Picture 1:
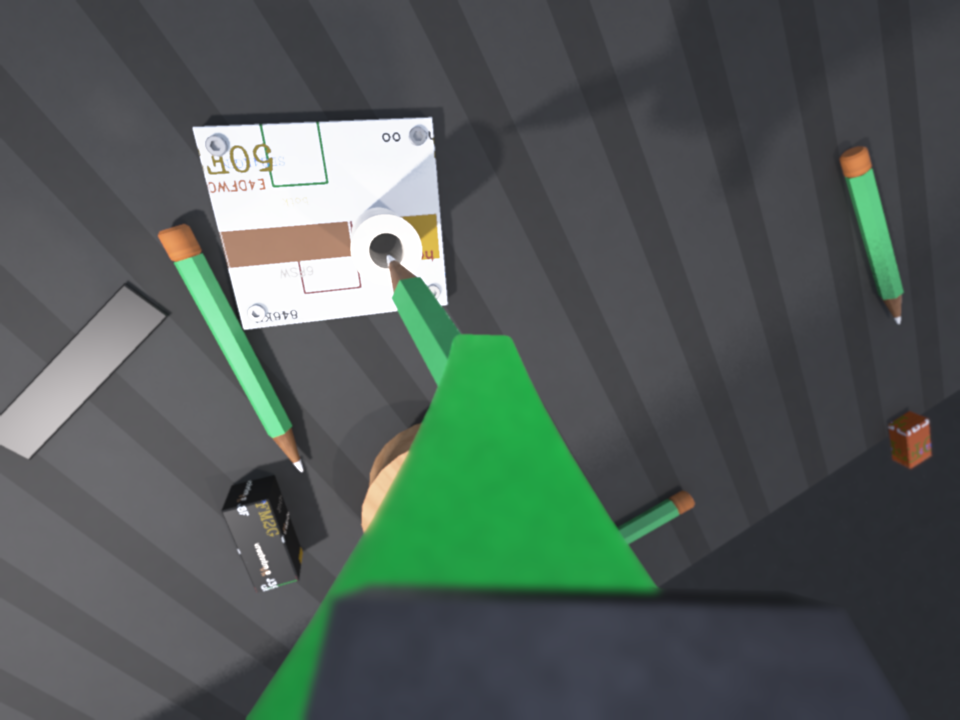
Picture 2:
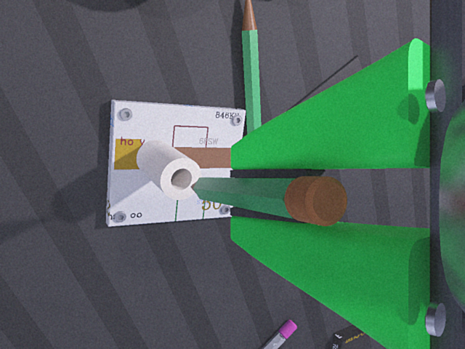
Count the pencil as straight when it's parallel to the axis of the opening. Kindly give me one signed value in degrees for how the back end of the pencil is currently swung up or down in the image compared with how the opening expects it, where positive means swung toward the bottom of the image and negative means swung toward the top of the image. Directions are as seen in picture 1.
+16°
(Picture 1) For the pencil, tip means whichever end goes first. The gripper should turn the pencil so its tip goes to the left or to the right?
So the tip goes to the right.
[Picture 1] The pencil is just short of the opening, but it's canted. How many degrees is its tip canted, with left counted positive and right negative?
+10°
